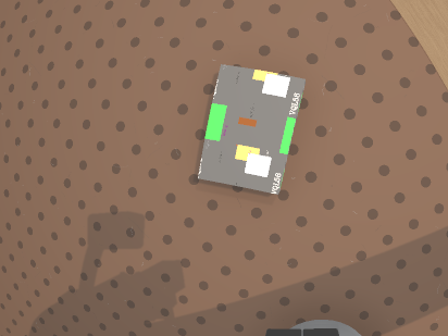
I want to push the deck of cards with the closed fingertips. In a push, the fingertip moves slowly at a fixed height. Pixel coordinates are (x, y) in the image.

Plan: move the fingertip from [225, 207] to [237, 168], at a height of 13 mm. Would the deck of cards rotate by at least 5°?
No.
